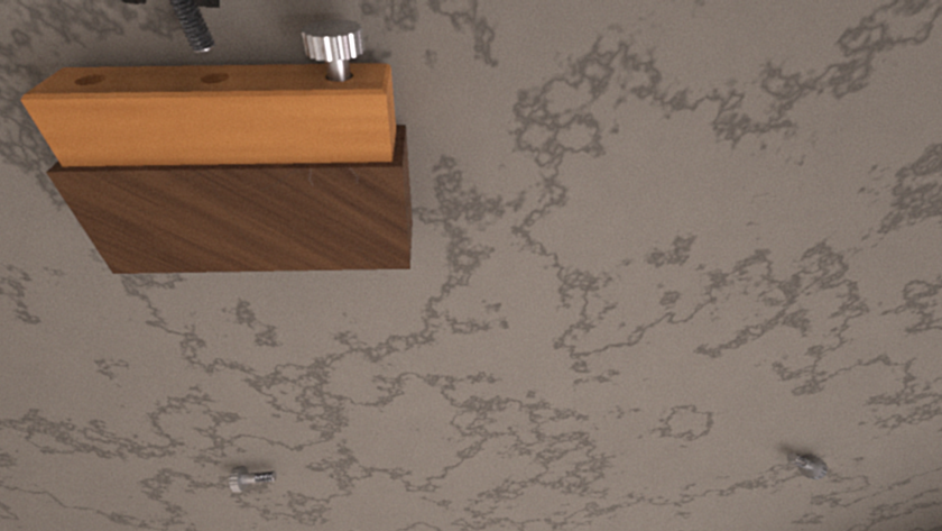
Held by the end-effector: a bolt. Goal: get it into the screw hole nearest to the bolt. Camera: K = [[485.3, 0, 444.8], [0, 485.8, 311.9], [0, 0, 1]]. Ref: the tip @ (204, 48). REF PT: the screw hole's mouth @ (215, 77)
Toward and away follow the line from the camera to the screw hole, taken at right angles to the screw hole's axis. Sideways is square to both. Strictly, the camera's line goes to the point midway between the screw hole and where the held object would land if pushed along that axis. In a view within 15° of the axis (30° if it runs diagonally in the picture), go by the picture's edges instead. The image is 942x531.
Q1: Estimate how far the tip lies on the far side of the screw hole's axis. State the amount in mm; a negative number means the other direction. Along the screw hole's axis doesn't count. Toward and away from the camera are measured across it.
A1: 1.0
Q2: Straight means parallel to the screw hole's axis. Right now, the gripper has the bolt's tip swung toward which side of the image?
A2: Right
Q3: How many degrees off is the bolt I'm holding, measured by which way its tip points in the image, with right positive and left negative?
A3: 8°
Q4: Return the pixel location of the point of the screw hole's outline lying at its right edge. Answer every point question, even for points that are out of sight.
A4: (229, 75)
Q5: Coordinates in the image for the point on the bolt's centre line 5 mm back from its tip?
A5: (194, 25)
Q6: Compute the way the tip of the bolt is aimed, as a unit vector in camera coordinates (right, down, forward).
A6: [0.15, 0.68, 0.72]
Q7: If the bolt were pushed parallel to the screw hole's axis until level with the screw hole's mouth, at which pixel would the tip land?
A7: (214, 76)
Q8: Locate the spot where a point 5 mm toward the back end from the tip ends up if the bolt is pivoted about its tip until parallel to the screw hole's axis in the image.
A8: (197, 25)
